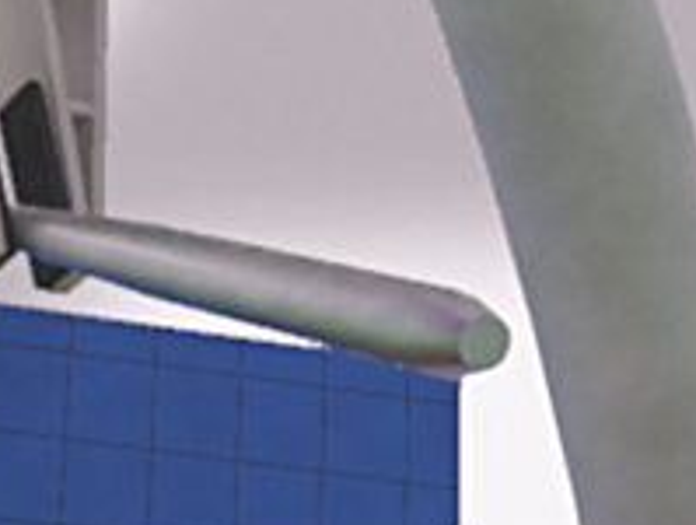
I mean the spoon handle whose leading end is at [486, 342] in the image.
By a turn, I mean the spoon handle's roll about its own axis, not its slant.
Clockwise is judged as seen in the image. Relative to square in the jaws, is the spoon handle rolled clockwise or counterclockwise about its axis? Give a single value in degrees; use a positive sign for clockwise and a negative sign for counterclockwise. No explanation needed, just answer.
9.0
